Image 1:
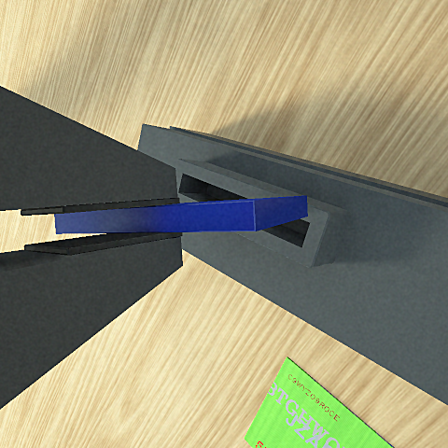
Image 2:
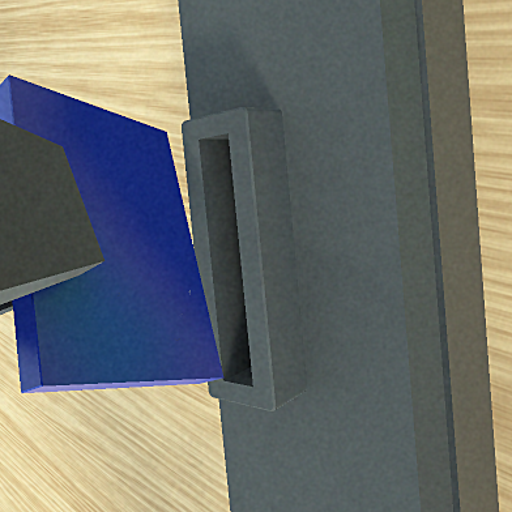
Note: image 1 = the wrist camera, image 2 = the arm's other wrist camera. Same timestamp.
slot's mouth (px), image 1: (234, 205)
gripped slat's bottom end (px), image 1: (218, 210)
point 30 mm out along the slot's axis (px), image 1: (164, 205)
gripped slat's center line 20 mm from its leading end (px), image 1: (182, 214)
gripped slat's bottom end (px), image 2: (183, 248)
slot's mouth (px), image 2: (225, 261)
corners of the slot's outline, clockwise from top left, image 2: (198, 139), (228, 133), (253, 386), (223, 380)
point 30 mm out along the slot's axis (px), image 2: (123, 288)
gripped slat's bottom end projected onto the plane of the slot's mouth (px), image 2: (222, 240)
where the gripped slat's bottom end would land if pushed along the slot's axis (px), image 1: (245, 209)
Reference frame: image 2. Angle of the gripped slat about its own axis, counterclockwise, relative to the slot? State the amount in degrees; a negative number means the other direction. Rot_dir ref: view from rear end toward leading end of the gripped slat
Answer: 20.7
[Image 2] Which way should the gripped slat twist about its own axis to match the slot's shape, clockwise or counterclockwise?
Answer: clockwise
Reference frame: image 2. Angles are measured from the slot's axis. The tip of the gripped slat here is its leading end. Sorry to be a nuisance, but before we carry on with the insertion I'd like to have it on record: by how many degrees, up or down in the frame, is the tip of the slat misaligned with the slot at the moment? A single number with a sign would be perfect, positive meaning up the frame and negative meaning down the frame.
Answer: -14.9°
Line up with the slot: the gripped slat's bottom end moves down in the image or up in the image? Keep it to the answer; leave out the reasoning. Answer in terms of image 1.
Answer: up
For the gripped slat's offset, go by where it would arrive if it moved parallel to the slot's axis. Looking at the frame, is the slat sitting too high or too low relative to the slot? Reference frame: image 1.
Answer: Too low
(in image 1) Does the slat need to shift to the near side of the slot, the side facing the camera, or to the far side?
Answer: far
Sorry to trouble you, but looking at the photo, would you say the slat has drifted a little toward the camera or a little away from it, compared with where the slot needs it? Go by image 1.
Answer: toward
